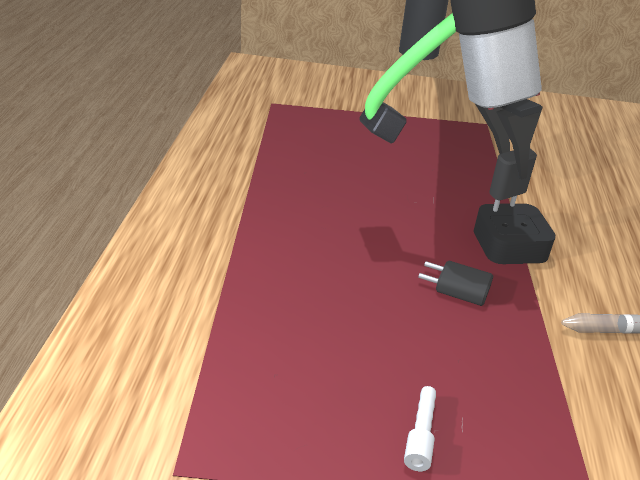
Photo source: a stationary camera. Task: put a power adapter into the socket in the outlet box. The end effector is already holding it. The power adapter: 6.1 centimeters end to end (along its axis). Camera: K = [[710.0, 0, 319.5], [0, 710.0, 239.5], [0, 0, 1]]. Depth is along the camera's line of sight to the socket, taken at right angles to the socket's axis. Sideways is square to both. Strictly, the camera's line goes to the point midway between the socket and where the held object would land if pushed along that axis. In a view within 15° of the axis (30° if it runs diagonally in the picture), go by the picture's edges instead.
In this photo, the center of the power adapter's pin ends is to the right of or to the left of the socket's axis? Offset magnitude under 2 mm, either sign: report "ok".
Left
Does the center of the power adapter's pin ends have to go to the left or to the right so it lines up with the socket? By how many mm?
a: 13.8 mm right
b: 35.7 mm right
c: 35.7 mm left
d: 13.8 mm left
a
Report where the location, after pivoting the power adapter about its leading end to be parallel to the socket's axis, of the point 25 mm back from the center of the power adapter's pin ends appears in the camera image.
(509, 185)
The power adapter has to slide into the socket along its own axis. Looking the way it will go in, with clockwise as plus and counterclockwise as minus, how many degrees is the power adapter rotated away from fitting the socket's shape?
-17°
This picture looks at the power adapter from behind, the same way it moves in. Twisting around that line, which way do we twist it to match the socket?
Clockwise.
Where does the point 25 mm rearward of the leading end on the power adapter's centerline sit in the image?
(509, 186)
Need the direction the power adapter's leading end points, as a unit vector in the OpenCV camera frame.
[-0.03, 0.73, 0.68]
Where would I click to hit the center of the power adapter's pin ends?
(503, 207)
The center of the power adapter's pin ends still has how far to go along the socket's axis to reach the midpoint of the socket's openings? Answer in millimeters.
19.9 mm
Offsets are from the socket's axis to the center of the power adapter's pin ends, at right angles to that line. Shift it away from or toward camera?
Away
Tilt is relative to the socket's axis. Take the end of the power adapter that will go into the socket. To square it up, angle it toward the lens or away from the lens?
Toward the lens
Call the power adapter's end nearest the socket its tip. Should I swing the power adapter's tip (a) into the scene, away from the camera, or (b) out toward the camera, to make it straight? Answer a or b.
b
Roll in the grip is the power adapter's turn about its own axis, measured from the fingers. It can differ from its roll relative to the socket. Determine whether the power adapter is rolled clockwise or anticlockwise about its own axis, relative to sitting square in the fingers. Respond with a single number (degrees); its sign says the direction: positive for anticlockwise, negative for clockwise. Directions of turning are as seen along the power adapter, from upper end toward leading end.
13
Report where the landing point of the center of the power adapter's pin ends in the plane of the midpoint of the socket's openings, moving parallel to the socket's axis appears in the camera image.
(498, 225)
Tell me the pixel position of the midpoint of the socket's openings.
(514, 224)
